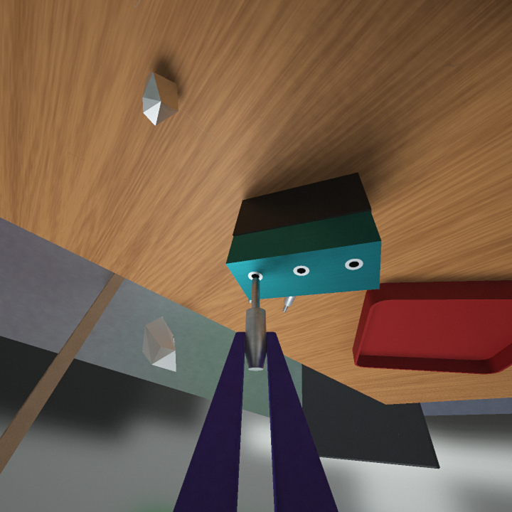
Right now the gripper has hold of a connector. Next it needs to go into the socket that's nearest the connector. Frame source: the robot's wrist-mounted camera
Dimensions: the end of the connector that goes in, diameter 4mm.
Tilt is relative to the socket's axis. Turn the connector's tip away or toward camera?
away
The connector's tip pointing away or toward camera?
toward
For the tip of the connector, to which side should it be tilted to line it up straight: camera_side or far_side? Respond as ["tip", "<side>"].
["tip", "far_side"]
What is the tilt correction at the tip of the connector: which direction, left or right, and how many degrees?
Right, 7°
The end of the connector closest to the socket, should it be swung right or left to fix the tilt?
It should be swung right.
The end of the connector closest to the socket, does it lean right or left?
It leans left.
